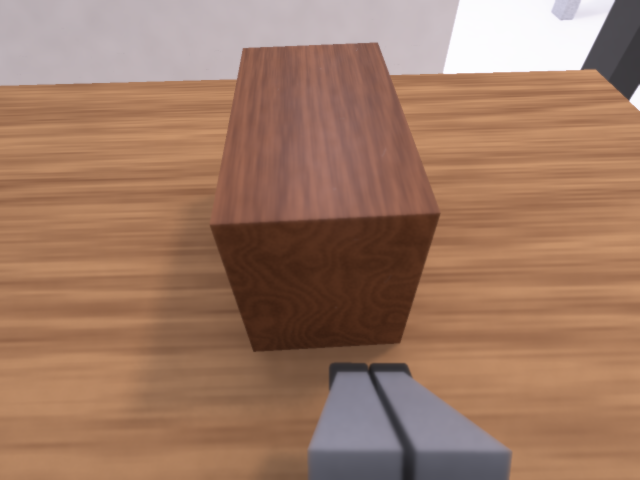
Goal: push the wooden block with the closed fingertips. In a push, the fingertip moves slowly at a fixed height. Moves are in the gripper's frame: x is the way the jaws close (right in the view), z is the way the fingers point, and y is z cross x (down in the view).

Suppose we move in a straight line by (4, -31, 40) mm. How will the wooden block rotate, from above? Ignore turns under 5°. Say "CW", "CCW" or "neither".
CCW

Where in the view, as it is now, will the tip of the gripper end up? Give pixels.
(368, 229)

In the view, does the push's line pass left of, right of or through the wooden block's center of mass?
Right of it

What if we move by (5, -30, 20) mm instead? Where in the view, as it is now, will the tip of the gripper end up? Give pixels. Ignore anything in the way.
(379, 243)

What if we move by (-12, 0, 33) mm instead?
(322, 322)

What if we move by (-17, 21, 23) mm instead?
(305, 397)
